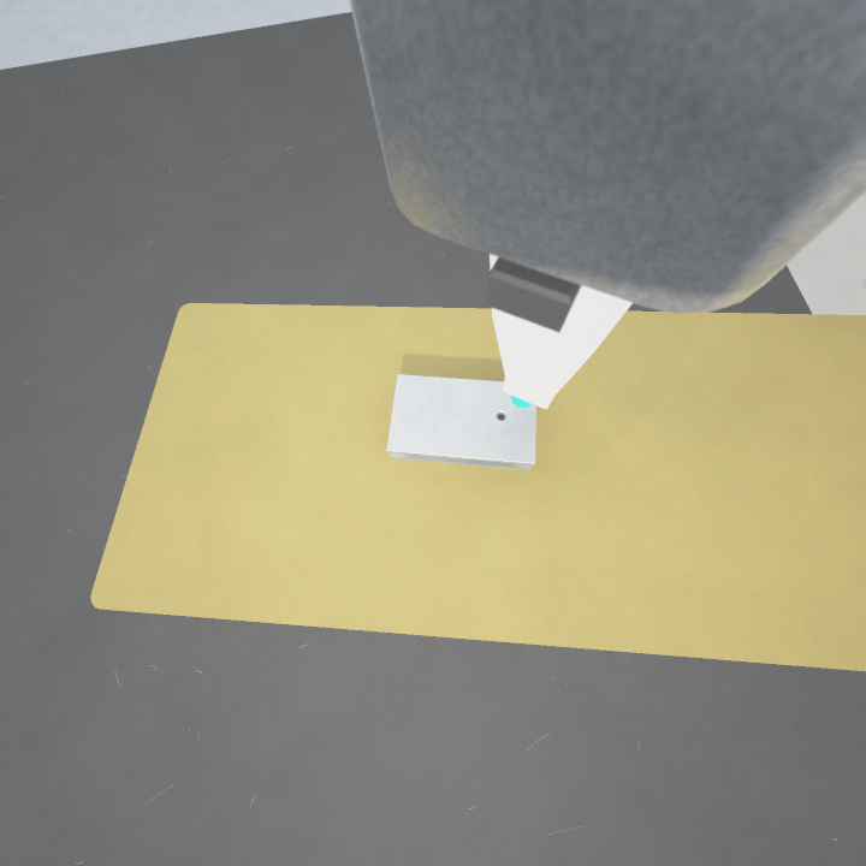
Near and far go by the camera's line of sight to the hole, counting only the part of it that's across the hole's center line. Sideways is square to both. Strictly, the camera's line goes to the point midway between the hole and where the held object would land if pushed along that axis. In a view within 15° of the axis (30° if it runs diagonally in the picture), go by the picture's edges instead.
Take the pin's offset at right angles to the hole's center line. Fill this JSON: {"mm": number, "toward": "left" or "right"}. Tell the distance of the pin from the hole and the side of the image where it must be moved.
{"mm": 7.6, "toward": "left"}

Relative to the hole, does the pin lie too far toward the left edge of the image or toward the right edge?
It lies too far toward the right edge.
